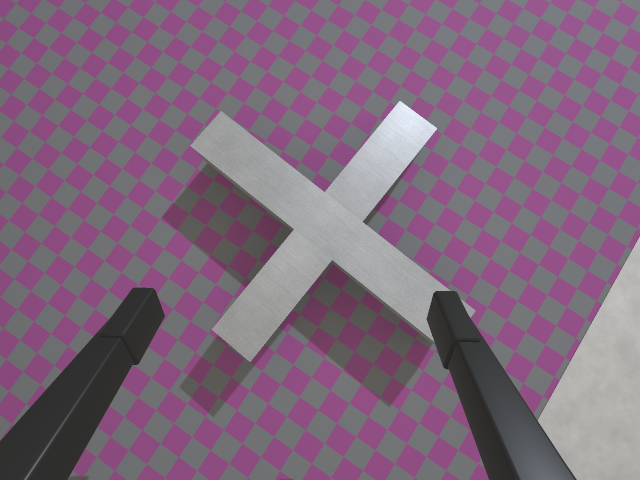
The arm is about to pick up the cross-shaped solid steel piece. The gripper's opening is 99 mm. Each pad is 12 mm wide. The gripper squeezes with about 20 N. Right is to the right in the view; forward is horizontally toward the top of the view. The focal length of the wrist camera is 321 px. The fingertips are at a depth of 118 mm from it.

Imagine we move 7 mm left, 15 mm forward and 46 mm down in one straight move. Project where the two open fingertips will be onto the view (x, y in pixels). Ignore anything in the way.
(192, 266) and (384, 268)

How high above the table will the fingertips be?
25 mm

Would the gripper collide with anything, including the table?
Yes

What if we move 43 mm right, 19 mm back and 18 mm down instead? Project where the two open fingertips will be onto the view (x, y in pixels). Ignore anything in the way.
(282, 345) and (521, 348)

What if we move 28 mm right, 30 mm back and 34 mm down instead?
(253, 362) and (467, 364)
